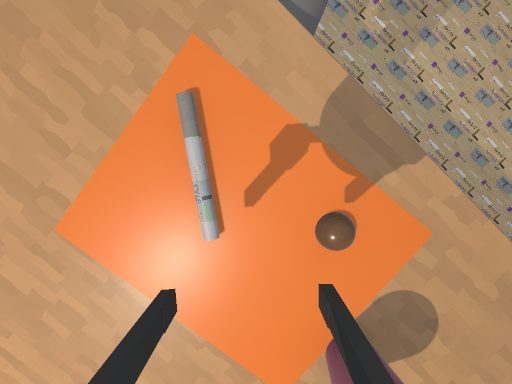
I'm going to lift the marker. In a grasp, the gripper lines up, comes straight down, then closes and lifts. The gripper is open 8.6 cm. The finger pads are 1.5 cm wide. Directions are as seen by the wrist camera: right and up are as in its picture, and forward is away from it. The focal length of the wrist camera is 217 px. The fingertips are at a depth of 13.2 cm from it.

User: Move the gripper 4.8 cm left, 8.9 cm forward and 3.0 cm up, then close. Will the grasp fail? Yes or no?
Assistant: No

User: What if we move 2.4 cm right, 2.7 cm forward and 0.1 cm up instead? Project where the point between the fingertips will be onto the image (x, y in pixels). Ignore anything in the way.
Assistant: (281, 278)

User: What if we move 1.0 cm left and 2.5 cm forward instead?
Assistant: (235, 280)
